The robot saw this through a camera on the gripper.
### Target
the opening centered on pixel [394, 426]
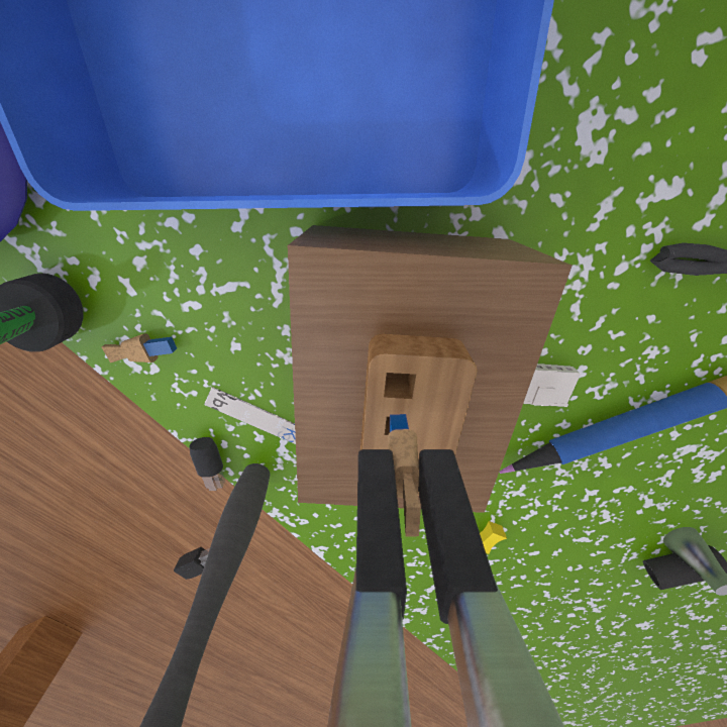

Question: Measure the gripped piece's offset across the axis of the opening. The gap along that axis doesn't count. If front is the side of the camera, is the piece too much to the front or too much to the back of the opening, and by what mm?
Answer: Too much to the front, 7 mm.

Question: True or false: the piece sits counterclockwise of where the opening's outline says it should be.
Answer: True.

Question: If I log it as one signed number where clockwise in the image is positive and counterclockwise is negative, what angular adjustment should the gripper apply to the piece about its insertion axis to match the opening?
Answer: 6°

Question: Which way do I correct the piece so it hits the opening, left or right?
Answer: left

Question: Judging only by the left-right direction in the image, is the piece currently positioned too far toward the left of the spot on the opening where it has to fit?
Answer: No

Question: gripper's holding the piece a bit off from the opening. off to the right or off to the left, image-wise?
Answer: to the right
